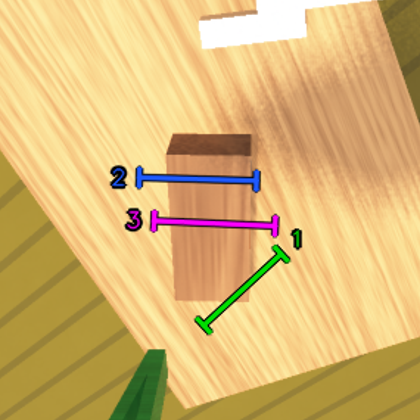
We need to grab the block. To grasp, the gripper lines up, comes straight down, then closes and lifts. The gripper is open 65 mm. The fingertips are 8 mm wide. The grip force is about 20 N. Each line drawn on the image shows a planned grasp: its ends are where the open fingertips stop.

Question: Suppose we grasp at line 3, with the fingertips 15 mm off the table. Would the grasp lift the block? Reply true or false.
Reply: true
